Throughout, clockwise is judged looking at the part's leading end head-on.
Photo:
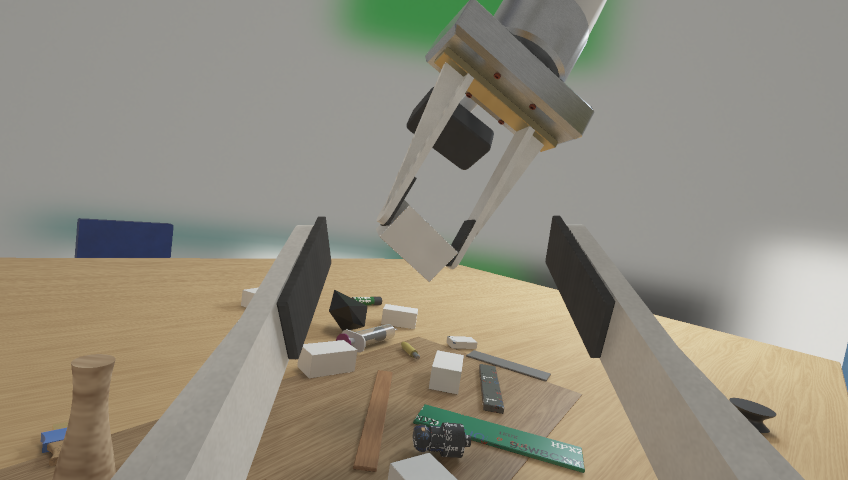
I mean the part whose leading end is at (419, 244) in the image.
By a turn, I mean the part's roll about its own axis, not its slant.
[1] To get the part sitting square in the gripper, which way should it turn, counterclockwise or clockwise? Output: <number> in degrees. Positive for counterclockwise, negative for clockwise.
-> +10
